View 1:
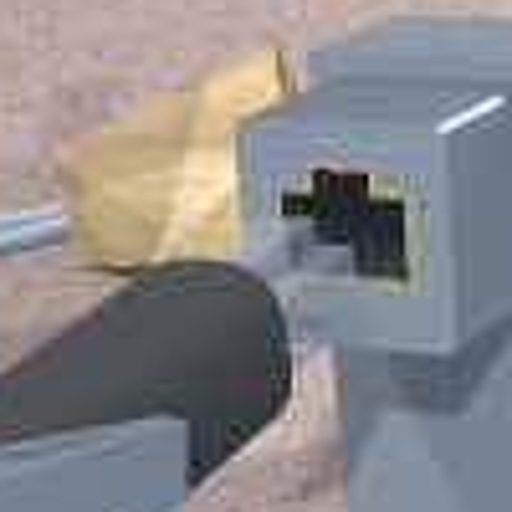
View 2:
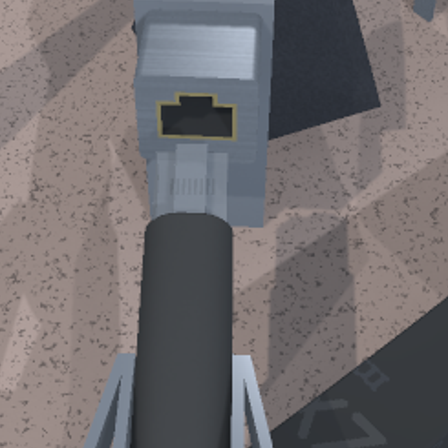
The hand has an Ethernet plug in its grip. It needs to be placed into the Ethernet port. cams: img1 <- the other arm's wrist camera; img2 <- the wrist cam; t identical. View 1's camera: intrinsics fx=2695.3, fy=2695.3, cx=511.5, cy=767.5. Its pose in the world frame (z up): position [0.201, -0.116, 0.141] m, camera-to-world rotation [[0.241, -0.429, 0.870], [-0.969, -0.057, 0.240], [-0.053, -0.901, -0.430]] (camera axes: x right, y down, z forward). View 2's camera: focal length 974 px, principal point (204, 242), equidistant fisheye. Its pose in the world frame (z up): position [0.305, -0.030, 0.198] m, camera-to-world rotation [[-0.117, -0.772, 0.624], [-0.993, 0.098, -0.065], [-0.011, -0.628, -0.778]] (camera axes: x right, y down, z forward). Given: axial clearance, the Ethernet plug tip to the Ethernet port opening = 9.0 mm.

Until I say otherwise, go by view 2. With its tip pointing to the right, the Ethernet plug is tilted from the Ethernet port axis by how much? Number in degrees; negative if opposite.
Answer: -3
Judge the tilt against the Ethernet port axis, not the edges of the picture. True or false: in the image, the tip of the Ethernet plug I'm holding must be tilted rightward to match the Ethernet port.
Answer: True
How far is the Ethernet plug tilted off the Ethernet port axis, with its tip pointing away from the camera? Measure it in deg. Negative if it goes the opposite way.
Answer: -4
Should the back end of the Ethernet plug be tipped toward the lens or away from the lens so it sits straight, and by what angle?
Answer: Toward the lens, 4°
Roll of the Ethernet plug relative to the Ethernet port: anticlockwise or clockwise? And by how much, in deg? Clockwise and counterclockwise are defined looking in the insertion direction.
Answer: 0°
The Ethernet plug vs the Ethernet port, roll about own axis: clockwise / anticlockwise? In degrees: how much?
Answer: 0°
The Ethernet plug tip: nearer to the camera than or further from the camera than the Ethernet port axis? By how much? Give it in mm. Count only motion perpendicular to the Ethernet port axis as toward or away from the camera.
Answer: 1.4 mm further
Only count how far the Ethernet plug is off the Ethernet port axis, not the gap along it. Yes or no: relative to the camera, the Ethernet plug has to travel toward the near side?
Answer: Yes
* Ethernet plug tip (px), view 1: (296, 278)
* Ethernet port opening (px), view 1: (344, 236)
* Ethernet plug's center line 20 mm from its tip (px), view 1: (188, 363)
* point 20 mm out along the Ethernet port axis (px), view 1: (231, 297)
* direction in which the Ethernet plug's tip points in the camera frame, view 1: [0.37, -0.48, 0.79]
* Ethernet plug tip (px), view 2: (192, 163)
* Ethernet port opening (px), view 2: (196, 121)
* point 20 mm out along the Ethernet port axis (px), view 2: (187, 208)
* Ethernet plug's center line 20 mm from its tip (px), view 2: (188, 263)
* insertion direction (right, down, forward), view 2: [0.07, -0.78, 0.63]
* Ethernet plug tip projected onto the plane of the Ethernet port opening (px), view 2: (196, 126)
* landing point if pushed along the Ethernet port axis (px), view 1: (345, 251)
